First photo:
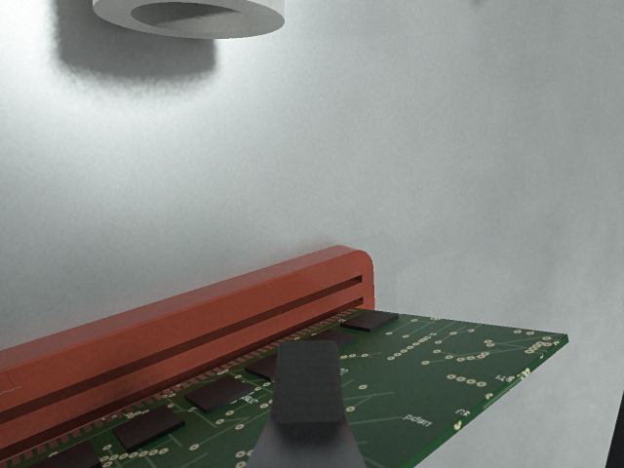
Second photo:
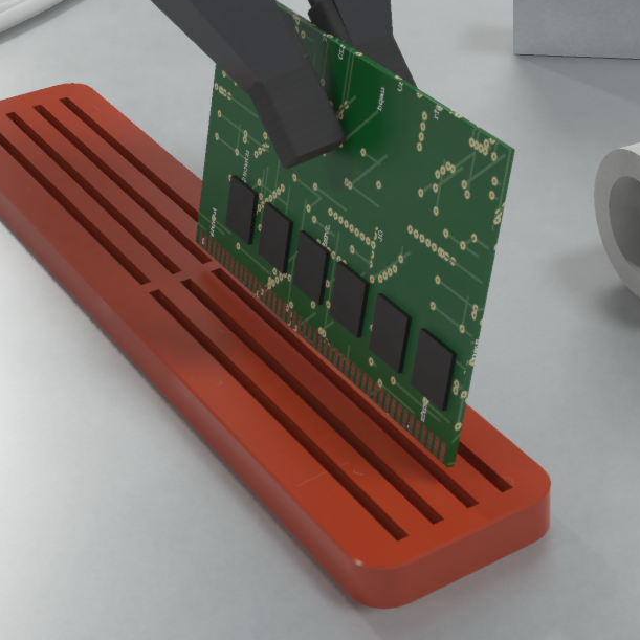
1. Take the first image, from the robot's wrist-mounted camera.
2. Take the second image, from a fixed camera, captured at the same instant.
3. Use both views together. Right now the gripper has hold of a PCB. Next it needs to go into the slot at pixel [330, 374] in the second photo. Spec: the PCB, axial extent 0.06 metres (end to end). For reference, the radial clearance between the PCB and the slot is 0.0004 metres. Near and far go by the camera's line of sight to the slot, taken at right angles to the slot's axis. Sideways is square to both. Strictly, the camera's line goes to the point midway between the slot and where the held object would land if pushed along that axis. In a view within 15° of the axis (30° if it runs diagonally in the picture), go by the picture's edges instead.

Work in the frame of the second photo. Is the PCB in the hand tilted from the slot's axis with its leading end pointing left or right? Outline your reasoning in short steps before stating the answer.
Leading end at (311, 342)
50 mm back along its center line: (346, 102)
If it were straight, that would be at (292, 111)
The difference has a component of 55.5 px right
At about 5.53 px/mm, that's 55.5 / 5.53 = 10.0 mm
Its rear end leans asin(10.0 / 50) = 12° that way, so its leading end points left
Answer: left
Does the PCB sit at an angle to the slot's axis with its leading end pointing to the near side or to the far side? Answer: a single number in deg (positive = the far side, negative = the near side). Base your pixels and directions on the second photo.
-6
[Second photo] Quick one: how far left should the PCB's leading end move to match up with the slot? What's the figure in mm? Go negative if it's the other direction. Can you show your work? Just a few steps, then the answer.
Leading end at (311, 342), slot at (330, 374)
Gap along the axis ≈ 3.5 mm
Pushed straight in, it lands at (312, 357)
Its miss has a component of 16.4 px left
Scale that way ≈ 5.17 px/mm
Offset = 16.4 / 5.17 = 3.2 mm
Answer: -3.2
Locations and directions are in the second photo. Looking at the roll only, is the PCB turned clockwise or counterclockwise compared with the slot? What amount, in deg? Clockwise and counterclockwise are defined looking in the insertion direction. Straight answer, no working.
0 degrees
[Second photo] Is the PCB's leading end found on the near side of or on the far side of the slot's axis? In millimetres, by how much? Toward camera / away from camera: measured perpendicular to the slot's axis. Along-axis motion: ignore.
6.4 mm to the far side
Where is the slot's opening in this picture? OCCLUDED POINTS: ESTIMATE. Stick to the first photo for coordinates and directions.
(219, 361)
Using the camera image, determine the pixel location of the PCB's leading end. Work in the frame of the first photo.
(198, 378)
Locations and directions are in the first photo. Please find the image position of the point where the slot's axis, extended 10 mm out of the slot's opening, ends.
(240, 378)
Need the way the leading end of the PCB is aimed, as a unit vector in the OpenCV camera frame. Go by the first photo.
[-0.58, 0.05, 0.81]
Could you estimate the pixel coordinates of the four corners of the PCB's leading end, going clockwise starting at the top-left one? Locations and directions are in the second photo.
(200, 247), (207, 246), (446, 459), (439, 461)
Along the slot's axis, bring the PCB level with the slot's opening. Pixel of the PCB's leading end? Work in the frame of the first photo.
(192, 372)
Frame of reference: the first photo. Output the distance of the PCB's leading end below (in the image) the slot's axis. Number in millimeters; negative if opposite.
6.0
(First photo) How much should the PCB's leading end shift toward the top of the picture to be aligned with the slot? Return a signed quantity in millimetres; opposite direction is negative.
6.0
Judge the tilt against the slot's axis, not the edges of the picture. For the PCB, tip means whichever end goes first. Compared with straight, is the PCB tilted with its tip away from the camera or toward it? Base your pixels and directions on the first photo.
It's tilted with its tip away from the camera.
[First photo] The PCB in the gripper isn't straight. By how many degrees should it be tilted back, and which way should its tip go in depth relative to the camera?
11°, tip toward the camera
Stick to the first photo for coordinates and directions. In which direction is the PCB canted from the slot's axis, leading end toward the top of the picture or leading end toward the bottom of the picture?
down
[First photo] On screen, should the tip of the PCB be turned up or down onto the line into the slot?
up
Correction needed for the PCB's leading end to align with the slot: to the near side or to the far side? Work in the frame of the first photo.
far side
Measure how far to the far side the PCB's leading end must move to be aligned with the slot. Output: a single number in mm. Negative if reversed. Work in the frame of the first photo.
3.8
